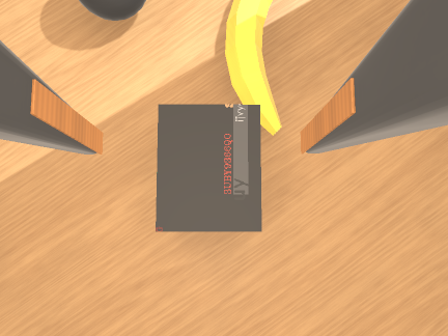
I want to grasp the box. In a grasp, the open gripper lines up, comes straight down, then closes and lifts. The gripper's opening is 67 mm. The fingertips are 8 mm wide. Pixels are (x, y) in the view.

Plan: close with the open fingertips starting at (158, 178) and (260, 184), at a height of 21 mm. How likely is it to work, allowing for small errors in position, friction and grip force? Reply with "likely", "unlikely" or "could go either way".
likely
